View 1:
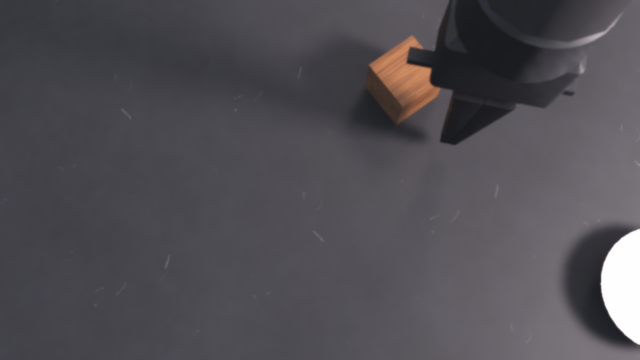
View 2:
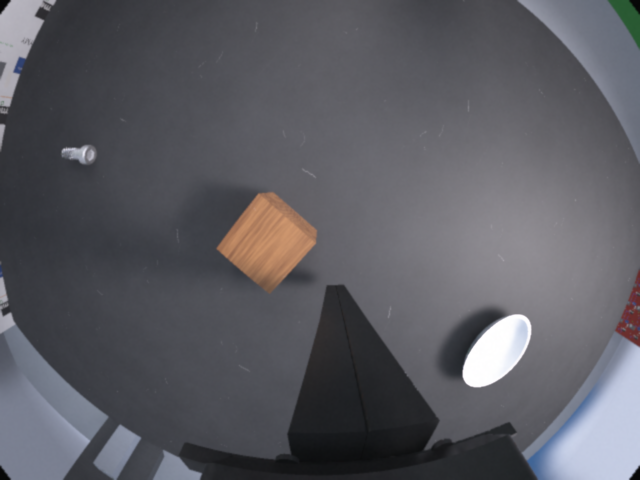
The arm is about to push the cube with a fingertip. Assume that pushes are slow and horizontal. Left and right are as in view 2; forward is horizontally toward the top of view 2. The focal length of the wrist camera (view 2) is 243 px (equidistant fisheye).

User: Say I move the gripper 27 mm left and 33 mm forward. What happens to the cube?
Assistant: It slides, and turns counterclockwise by about 20° (seen from above).

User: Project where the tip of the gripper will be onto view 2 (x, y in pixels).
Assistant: (293, 241)

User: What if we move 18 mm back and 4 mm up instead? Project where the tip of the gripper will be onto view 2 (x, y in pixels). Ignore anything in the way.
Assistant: (334, 315)
